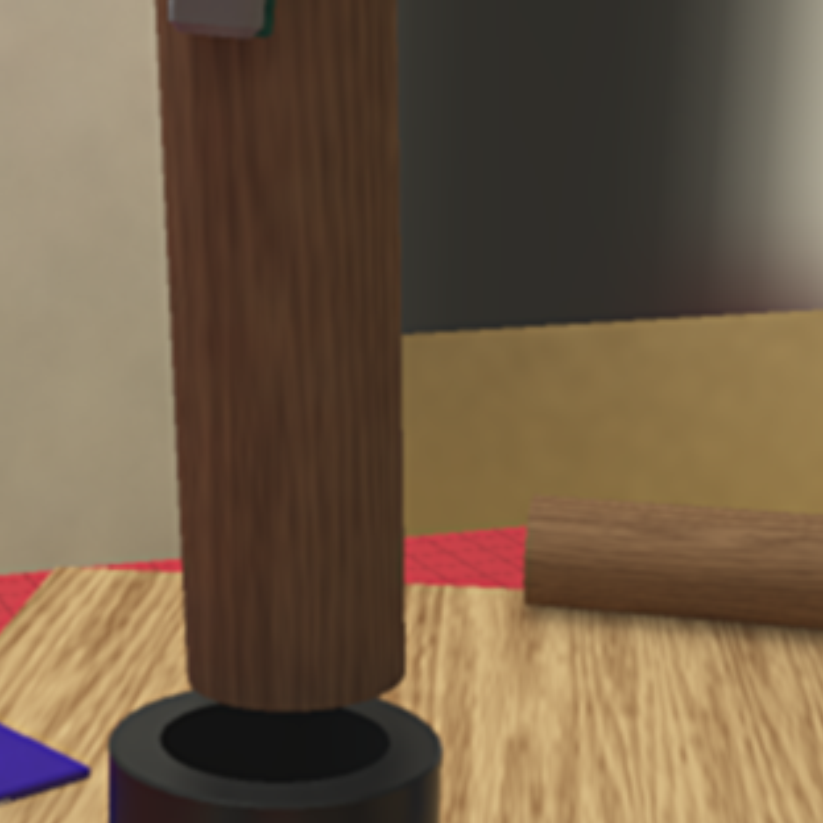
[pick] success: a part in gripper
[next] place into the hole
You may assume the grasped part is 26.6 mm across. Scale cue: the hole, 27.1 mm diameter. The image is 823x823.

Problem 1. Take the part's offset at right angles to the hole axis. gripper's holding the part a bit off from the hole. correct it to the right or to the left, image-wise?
to the left
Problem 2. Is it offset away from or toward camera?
Away
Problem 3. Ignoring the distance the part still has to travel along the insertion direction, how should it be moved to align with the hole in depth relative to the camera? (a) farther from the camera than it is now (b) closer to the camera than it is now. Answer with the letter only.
b
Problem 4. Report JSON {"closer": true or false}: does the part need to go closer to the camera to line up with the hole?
{"closer": true}
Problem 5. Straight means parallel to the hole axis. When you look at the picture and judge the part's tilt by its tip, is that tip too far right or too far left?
The tip is too far right.
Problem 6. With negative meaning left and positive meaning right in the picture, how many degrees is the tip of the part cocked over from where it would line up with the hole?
3°
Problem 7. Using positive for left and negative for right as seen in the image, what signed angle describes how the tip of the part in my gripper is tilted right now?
-3°
